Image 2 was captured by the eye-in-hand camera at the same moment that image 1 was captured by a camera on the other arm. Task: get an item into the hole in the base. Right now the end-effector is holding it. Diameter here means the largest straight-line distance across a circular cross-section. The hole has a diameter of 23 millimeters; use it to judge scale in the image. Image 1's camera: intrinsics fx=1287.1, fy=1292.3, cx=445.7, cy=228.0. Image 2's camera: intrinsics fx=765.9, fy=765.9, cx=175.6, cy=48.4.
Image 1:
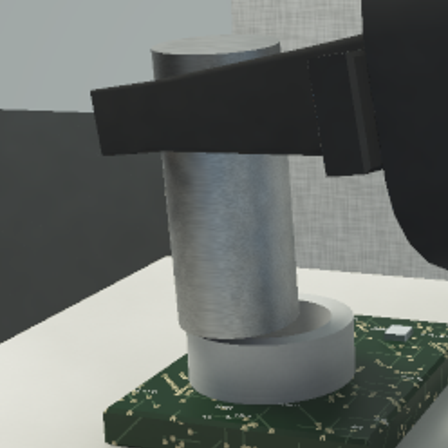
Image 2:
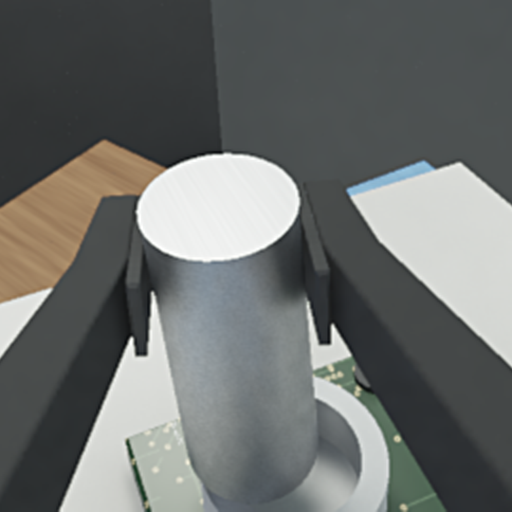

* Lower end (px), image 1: (239, 316)
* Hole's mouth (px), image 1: (270, 317)
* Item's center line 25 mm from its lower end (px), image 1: (228, 185)
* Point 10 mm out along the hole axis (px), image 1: (268, 266)
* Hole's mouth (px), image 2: (291, 451)
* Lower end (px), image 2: (251, 438)
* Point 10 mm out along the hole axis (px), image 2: (290, 411)
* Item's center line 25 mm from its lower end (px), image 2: (236, 332)
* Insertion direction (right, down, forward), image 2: [0.09, 0.88, 0.46]
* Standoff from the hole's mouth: 1.6 mm
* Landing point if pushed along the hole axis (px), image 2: (252, 444)
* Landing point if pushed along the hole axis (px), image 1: (239, 324)
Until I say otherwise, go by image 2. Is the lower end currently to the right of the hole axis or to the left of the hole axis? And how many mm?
6.4 mm left
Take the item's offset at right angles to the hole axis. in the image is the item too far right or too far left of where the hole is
too far left
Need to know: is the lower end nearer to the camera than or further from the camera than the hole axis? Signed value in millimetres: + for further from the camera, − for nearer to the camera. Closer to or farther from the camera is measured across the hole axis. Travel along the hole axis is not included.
1.3
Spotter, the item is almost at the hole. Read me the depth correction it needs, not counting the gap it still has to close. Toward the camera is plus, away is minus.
+1.3 mm
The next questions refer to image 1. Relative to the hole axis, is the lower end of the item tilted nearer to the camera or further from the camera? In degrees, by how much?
2° further
